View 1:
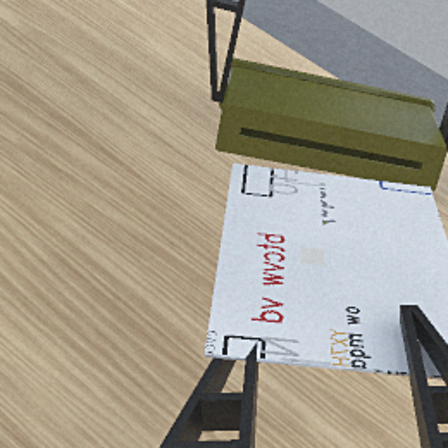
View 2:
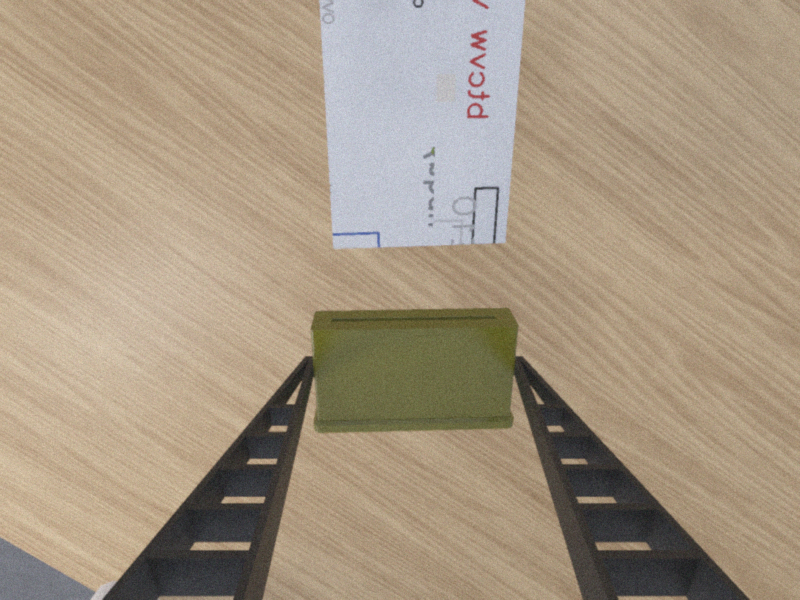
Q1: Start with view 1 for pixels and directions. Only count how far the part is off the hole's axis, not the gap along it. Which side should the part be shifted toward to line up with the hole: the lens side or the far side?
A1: the far side
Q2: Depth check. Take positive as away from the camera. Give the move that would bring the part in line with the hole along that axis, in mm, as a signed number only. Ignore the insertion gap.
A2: +3.3
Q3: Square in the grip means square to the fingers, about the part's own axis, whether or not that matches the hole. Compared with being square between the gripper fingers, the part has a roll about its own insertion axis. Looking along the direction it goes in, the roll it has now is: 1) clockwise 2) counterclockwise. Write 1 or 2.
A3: 1
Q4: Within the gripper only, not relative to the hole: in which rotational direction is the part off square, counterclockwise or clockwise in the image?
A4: Clockwise
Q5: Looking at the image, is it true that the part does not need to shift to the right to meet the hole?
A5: No
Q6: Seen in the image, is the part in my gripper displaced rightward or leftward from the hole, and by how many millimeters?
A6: Leftward, 0.6 mm
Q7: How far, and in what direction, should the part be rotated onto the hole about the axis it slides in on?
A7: 4 degrees clockwise
